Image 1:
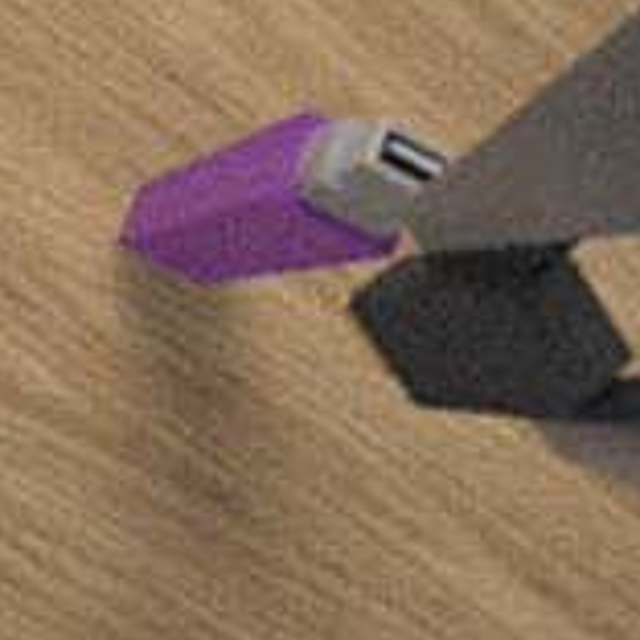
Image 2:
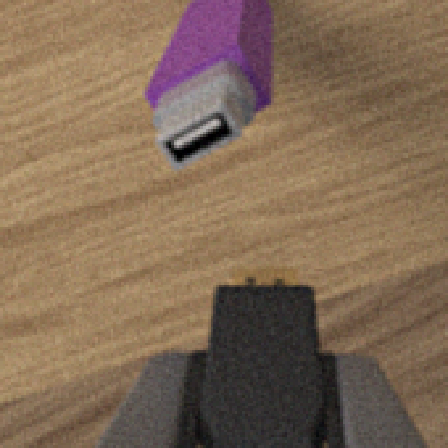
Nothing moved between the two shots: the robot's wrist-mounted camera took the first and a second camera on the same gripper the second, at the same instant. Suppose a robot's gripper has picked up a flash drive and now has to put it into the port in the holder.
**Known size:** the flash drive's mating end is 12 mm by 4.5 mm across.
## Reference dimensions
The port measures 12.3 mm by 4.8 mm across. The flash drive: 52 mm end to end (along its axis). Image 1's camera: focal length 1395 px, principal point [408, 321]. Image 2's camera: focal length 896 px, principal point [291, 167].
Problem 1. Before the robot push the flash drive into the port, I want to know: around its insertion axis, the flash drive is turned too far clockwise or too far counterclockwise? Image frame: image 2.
Too far clockwise

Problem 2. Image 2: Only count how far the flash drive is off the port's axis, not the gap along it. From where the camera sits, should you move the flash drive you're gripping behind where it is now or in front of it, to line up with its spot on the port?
In front

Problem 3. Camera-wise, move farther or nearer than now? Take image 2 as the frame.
Nearer

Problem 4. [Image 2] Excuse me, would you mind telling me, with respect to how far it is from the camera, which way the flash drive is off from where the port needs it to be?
Too far from the camera

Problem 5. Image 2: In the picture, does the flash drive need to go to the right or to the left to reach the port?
It needs to go to the left.

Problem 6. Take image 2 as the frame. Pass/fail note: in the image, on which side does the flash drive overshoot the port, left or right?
Right

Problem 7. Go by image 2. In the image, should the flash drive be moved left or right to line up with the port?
Left
